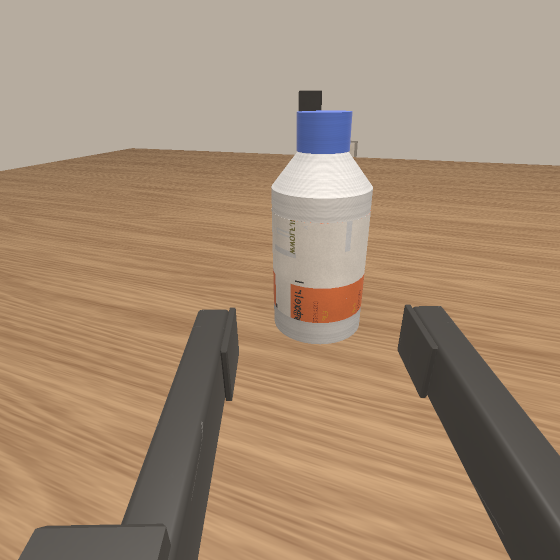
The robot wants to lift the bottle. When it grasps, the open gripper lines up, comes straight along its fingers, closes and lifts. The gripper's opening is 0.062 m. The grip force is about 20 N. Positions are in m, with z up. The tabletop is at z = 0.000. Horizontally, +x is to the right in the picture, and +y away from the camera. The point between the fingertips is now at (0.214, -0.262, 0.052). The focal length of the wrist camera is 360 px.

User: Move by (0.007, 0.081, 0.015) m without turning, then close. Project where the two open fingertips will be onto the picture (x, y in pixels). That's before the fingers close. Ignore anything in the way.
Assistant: (263, 225) and (373, 223)

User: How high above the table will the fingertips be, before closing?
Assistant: 0.066 m

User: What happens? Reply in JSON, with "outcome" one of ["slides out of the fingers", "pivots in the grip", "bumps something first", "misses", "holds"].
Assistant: {"outcome": "holds"}
